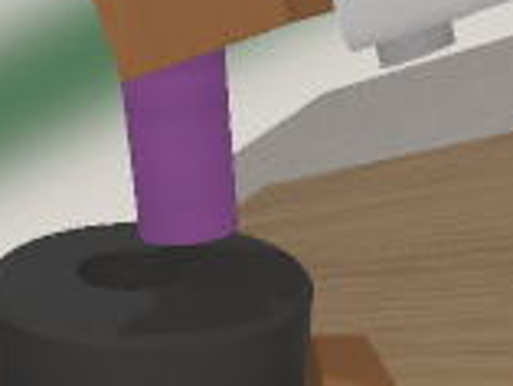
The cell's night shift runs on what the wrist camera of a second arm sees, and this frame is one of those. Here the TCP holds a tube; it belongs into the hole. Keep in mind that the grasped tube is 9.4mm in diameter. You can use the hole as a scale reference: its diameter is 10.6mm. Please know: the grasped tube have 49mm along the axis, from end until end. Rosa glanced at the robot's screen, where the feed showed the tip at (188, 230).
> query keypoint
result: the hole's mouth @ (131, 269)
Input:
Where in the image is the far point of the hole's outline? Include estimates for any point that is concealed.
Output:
(132, 250)

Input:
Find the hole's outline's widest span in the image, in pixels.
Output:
112 px

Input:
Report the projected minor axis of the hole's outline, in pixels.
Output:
40 px

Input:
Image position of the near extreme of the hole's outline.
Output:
(129, 290)

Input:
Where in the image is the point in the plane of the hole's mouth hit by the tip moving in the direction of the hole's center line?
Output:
(188, 257)

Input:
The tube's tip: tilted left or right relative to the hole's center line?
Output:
right

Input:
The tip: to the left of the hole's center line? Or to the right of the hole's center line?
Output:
right

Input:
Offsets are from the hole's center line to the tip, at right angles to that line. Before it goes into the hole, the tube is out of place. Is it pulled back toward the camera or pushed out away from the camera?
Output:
Pushed out

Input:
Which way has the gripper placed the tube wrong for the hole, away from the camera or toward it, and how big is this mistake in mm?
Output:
Away from the camera, 3.3 mm.

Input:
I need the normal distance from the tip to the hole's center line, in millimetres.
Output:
6.3 mm
